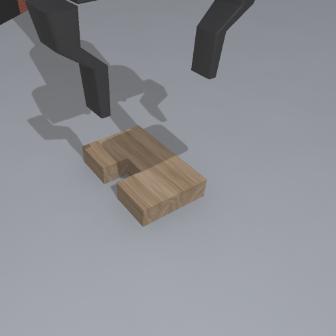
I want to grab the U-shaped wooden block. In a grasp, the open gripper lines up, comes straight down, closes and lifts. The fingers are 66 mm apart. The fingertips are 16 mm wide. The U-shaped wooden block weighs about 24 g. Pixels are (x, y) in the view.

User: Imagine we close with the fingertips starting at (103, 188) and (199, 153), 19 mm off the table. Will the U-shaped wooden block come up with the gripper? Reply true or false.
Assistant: false
